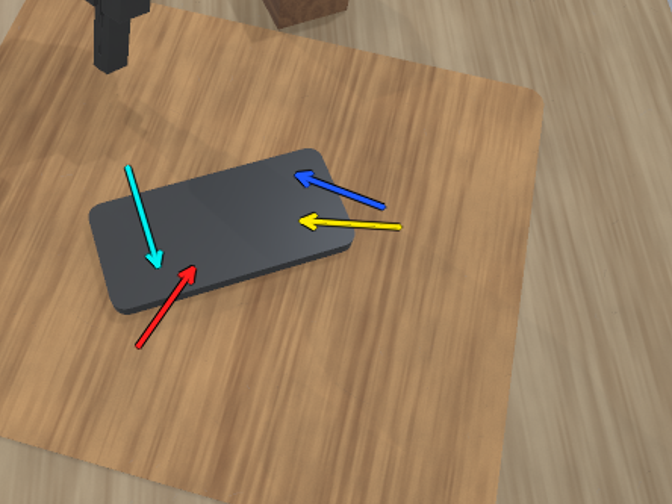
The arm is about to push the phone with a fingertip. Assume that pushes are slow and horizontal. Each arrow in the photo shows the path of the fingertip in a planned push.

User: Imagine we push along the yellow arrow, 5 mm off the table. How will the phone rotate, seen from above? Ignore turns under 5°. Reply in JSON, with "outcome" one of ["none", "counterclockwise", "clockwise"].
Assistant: {"outcome": "none"}
